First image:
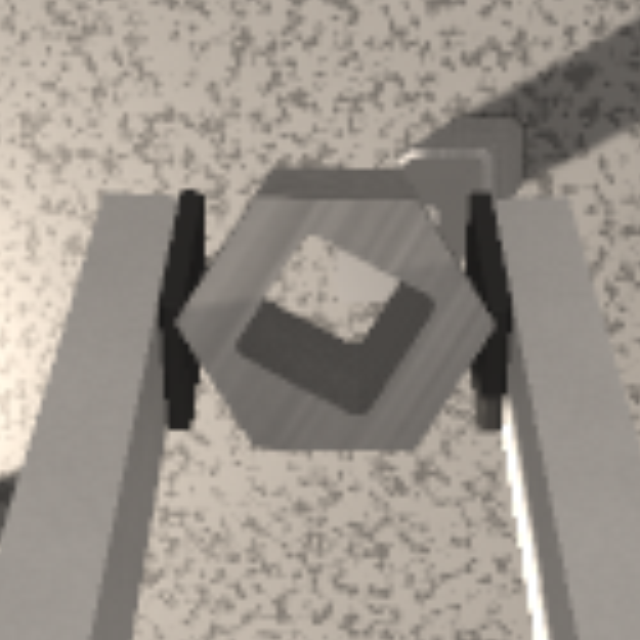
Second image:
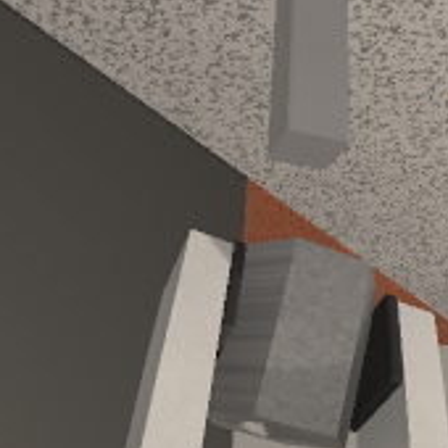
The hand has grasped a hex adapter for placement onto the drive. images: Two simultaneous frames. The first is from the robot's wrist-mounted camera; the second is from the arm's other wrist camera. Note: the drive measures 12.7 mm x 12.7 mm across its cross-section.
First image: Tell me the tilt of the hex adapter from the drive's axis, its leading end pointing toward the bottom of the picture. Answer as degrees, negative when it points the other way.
1
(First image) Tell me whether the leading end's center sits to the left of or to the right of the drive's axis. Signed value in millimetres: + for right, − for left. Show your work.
Leading end at (335, 271), drive at (387, 255)
Gap along the axis ≈ 23.0 mm
Pushed straight on, it lands at (372, 238)
Its miss has a component of 14.5 px left
Scale that way ≈ 8.03 px/mm
Offset = 14.5 / 8.03 = 1.8 mm
=> -1.8
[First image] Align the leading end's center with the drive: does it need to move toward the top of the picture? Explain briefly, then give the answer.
Leading end at (335, 271), drive at (387, 255)
Gap along the axis ≈ 23.0 mm
Pushed straight on, it lands at (372, 238)
Its miss has a component of 16.2 px toward the top of the picture
Scale that way ≈ 7.52 px/mm
Offset = 16.2 / 7.52 = 2.2 mm
=> No
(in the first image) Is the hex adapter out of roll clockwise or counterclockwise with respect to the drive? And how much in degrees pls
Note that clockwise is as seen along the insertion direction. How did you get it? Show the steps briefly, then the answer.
Across its leading end, its midline runs from (239, 217) to (432, 321)
Matched to the drive, that would run from (224, 268) to (446, 270)
So it's rolled about 30° clockwise
=> 30° clockwise
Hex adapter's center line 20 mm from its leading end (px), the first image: (335, 305)
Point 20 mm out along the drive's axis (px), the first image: (357, 285)
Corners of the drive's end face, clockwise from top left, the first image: (336, 205), (438, 207), (438, 303), (336, 300)
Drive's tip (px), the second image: (307, 151)
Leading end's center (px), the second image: (310, 269)
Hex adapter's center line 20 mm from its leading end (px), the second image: (285, 373)
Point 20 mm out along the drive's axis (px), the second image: (305, 248)
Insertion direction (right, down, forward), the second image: [0.03, -0.91, 0.42]
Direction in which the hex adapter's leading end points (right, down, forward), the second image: [0.22, -0.87, 0.45]
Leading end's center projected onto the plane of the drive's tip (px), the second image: (312, 157)
